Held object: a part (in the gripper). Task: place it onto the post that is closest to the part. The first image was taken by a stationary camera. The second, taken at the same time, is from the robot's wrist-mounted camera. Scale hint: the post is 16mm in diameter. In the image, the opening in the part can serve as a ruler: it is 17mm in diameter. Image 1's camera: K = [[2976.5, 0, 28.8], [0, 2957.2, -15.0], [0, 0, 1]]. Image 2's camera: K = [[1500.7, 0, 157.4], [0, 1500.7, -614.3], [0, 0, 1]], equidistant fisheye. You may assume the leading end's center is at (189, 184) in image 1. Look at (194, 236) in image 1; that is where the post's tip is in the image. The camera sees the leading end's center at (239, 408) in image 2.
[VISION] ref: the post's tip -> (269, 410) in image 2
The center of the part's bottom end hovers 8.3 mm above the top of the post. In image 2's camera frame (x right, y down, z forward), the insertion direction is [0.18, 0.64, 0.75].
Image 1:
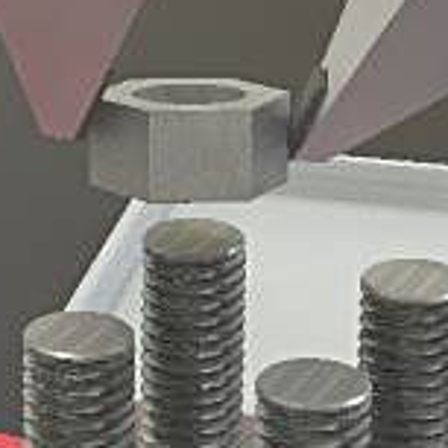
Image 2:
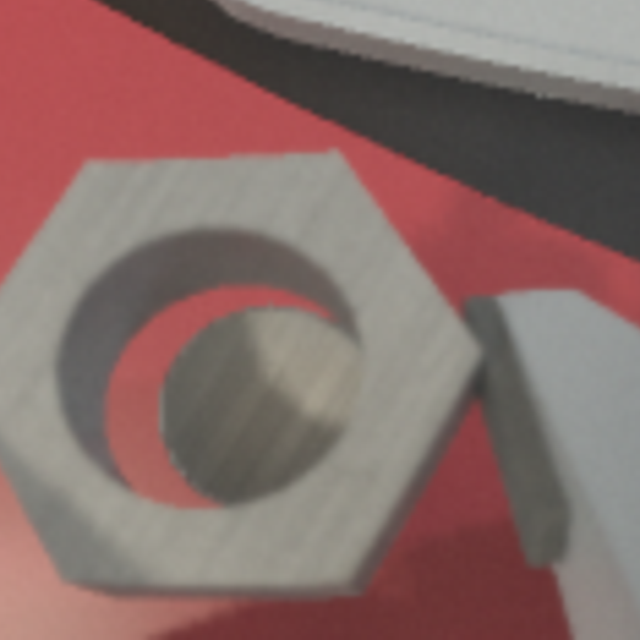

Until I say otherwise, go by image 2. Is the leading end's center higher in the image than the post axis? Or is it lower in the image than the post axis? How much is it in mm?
0.0 mm

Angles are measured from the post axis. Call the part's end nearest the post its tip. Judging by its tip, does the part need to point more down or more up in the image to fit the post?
up

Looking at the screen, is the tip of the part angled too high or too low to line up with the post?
Too low
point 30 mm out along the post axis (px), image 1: (197, 45)
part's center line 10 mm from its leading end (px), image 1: (189, 117)
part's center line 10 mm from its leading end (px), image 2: (216, 377)
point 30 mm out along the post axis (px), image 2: (197, 399)
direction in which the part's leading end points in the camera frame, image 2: [0.17, 0.75, 0.63]
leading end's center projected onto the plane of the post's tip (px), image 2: (256, 410)
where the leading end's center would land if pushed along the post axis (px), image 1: (188, 236)

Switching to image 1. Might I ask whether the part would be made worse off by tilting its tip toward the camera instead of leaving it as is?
Yes
